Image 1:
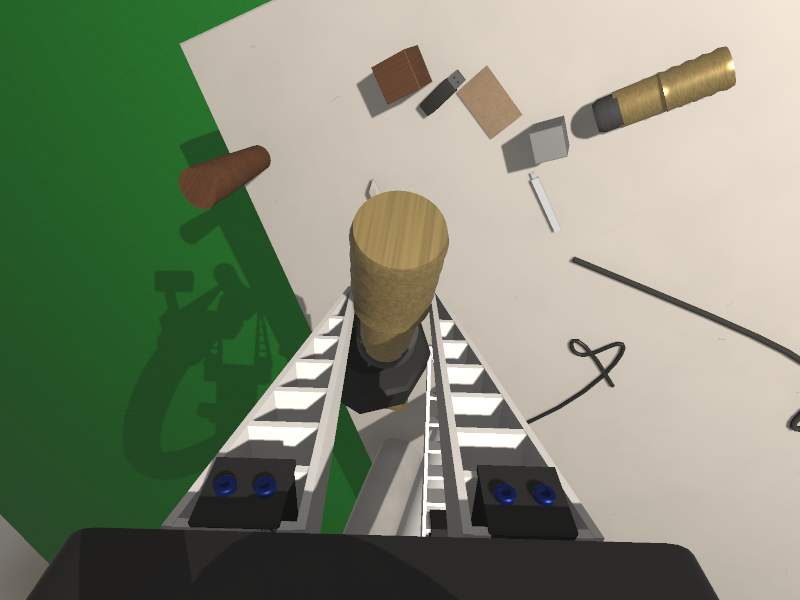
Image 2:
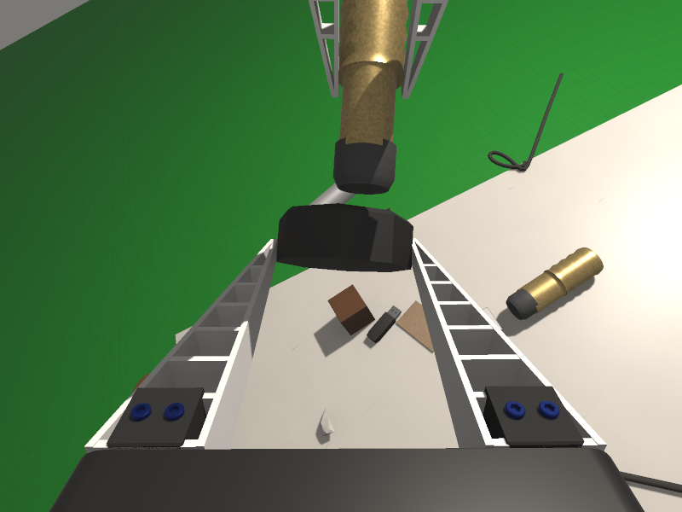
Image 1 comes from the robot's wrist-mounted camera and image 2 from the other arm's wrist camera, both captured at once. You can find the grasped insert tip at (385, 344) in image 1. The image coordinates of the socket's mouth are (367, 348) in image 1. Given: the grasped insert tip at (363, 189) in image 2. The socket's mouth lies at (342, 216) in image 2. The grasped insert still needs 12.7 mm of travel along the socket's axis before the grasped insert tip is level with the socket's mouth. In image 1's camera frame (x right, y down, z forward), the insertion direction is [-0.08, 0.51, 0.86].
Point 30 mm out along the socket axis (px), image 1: (369, 320)

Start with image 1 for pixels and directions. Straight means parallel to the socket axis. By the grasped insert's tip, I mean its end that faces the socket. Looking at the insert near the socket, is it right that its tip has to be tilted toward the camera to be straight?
Yes

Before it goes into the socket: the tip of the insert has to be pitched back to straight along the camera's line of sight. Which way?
Toward the lens
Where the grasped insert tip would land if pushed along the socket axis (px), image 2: (361, 216)

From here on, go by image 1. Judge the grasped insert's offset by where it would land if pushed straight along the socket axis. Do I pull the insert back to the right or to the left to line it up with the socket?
left

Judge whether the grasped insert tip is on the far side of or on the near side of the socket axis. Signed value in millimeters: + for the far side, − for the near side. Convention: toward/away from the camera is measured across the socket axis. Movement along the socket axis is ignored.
-3.0

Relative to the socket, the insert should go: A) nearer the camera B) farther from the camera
B
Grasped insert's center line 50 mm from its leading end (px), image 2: (369, 81)
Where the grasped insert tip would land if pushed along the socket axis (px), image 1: (384, 354)
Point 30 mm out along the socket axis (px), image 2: (346, 153)
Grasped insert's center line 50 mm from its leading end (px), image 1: (391, 297)
